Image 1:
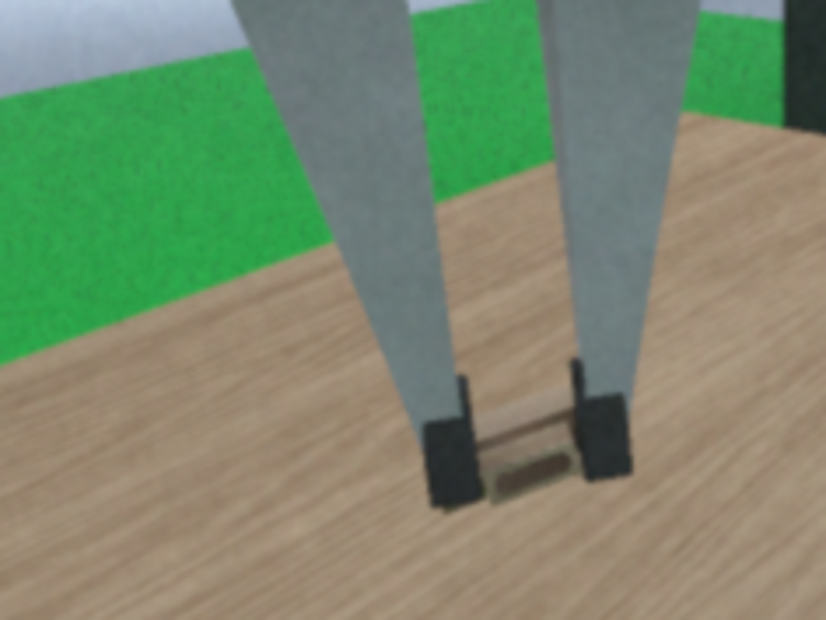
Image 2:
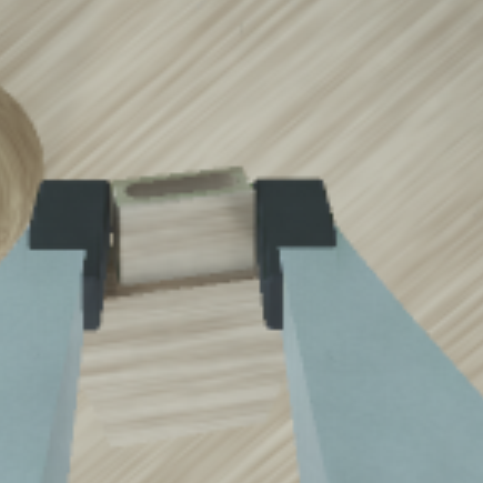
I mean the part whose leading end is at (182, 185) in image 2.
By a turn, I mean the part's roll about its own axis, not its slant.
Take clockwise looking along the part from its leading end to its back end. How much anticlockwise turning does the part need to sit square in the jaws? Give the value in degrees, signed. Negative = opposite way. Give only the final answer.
-12
